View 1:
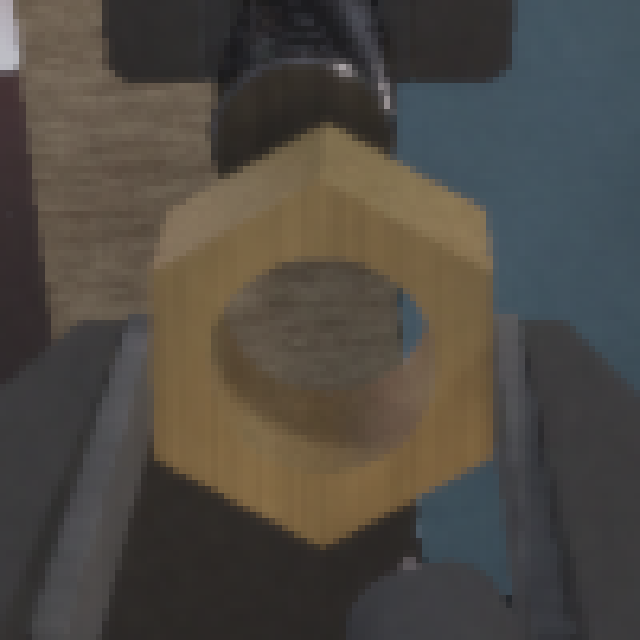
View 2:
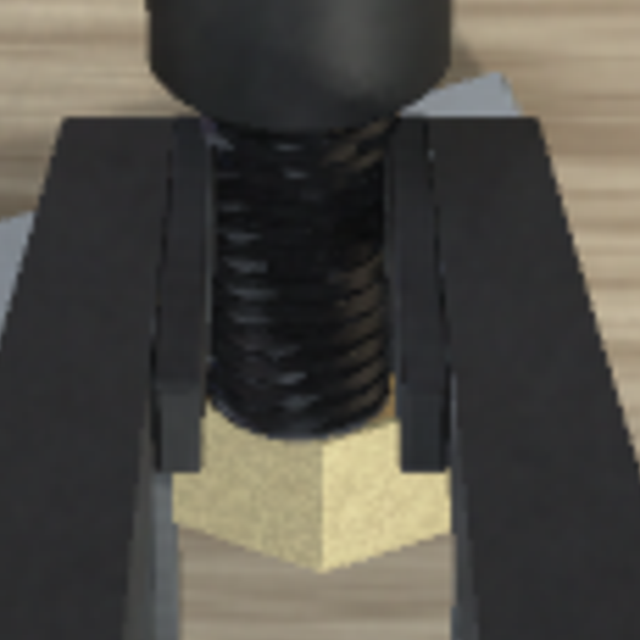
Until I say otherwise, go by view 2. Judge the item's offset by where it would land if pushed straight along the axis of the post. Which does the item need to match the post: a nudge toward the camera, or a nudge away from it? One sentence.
It needs a nudge toward the camera.
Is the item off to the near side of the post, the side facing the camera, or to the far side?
far
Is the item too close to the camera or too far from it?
Too far
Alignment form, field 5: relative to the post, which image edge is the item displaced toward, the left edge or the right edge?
Right edge
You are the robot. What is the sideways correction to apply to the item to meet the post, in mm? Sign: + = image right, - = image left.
-1.5 mm
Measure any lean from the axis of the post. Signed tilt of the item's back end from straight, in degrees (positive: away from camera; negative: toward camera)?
-6°
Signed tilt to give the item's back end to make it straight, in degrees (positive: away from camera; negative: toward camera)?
+6°
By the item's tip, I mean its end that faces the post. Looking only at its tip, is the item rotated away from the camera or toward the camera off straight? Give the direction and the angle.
Away from the camera, 6°
